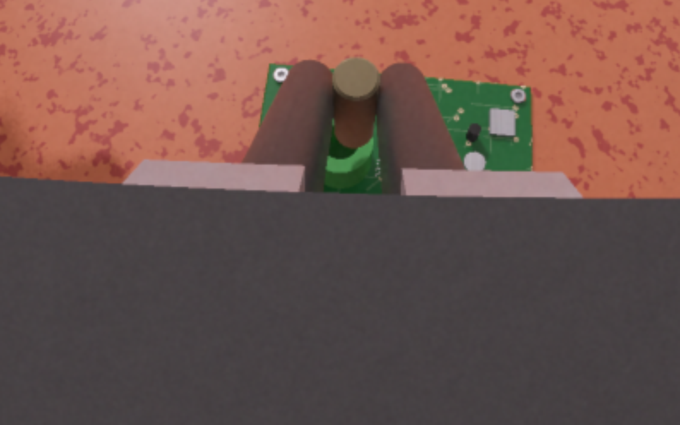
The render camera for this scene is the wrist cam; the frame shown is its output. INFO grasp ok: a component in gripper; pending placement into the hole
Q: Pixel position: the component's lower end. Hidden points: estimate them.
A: (354, 130)
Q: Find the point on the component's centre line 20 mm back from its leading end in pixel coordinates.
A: (355, 107)
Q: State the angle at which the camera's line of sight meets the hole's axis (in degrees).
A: 23
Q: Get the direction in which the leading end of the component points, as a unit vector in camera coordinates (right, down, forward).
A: [-0.03, 0.33, 0.94]
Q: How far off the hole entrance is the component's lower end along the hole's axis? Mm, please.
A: 9.3 mm
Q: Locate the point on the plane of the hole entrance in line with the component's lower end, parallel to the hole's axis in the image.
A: (353, 142)
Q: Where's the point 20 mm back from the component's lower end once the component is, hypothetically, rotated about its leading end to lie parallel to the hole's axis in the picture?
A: (354, 101)
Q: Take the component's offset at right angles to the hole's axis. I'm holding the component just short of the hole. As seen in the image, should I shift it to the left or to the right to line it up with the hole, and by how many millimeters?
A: To the left, 4.3 mm
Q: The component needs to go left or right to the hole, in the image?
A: Left
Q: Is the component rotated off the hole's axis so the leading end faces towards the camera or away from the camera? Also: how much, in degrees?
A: 5 degrees away
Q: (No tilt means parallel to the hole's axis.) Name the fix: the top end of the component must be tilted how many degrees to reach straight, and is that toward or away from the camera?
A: 5 degrees away from the camera
